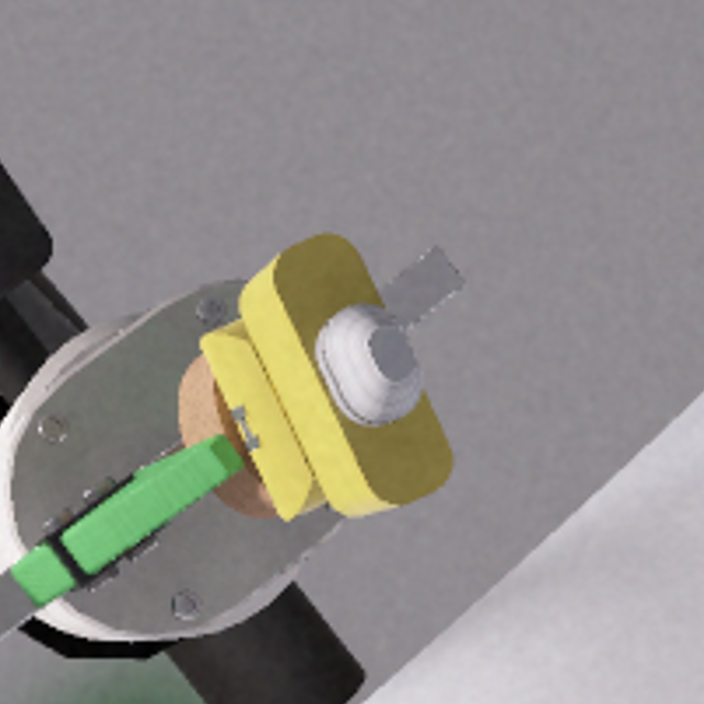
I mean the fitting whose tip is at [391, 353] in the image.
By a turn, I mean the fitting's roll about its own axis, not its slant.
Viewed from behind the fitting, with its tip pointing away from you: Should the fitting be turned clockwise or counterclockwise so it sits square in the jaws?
Clockwise
